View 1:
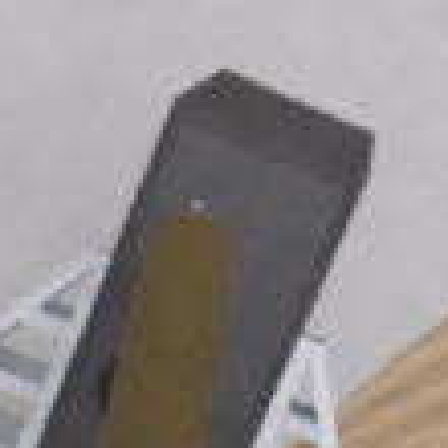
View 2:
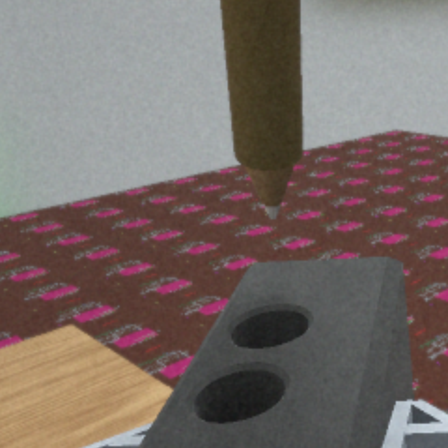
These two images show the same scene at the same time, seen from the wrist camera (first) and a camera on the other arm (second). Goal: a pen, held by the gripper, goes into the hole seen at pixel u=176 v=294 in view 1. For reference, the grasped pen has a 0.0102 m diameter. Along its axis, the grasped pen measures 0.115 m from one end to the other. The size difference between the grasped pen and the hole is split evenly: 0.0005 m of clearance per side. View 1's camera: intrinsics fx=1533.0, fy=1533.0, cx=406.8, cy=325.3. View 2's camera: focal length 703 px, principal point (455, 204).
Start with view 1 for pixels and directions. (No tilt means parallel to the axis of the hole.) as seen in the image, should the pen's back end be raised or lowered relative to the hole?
it should be raised.

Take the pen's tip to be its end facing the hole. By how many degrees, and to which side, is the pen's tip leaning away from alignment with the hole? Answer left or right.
2 degrees, left

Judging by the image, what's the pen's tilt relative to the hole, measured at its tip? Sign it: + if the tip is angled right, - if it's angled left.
-2°

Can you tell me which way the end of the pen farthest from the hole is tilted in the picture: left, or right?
Right

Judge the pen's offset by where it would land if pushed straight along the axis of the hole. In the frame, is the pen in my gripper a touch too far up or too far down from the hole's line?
up

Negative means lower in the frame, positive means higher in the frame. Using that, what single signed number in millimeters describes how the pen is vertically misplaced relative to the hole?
+14 mm

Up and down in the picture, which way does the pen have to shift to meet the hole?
Down

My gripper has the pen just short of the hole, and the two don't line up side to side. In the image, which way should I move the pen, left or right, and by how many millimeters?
Left, 4 mm

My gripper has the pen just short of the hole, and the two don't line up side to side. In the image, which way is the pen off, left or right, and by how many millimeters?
Right, 4 mm

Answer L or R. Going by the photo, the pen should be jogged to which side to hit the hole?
L
